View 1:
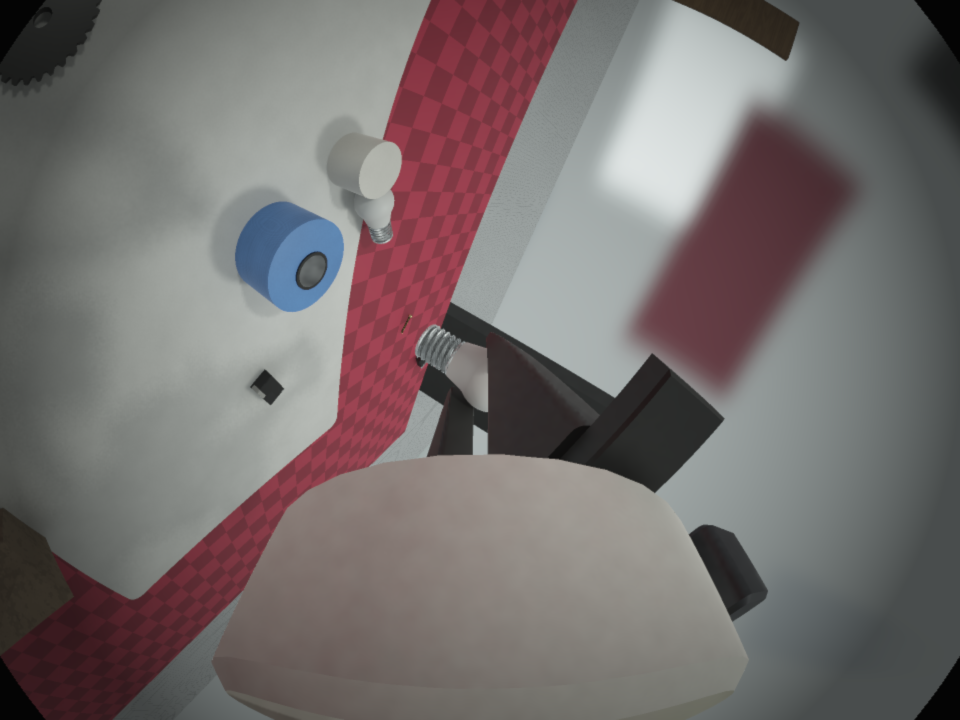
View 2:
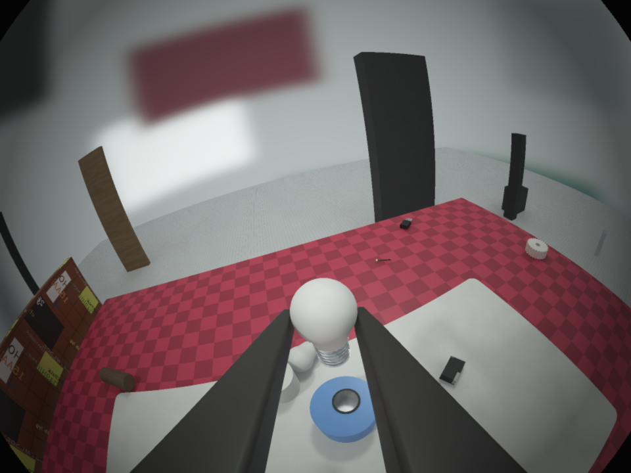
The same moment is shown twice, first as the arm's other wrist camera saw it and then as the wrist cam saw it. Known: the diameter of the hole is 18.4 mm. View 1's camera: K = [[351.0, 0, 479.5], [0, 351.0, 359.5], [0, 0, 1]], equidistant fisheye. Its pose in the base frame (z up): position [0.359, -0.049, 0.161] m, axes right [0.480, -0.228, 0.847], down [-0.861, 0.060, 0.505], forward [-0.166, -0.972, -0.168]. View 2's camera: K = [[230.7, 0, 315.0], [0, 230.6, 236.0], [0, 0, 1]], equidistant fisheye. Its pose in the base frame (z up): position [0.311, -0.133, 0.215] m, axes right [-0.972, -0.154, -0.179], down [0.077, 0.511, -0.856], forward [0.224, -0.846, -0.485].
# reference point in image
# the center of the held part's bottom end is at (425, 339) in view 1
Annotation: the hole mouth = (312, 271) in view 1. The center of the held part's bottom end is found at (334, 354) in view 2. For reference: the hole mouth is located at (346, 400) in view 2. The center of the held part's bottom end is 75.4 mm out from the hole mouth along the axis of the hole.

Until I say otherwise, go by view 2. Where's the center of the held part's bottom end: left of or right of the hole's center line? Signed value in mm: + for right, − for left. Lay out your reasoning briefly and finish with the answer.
Leading end at (334, 354), hole at (346, 400)
Gap along the axis ≈ 75.4 mm
Pushed straight in, it lands at (345, 400)
Its miss has a component of 0.3 px left
Scale that way ≈ 1.32 px/mm
Offset = 0.3 / 1.32 = 0.2 mm
So: -0.2
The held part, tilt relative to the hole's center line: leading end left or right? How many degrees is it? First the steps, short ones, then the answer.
Leading end at (334, 354)
30 mm back along its center line: (325, 318)
If it were straight, that would be at (325, 318)
The difference has a component of 0.2 px right
At about 2.39 px/mm, that's 0.2 / 2.39 = 0.1 mm
Its back end leans asin(0.1 / 30) = 0° that way
So: 0 degrees
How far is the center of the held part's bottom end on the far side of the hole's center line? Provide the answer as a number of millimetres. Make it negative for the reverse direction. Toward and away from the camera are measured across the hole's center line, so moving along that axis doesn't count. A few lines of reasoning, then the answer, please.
View 2: leading end at (334, 354), hole at (346, 400)
View 1: leading end at (425, 339), hole at (312, 271)
Let g be the gap along the axis, d the offset away from view 2's camera, and s the offset to the right in view 2
s ≈ -0.2 mm
In view 2 it looks 25.3 mm out along the axis: 0.33 g + 0.94 d = 25.3
In view 1 it looks 57.4 mm out along the axis: 0.76 g + 0.57 d + 0.32 s = 57.4
Solving: g = 75.2 mm, d = 0.5 mm
So: +0.5
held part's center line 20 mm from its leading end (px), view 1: (463, 362)
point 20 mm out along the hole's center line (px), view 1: (337, 286)
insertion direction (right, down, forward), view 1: [-0.85, -0.50, 0.17]
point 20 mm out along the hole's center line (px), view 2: (343, 392)
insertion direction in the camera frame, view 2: [0.18, 0.86, 0.48]
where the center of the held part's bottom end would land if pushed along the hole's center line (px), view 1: (313, 270)
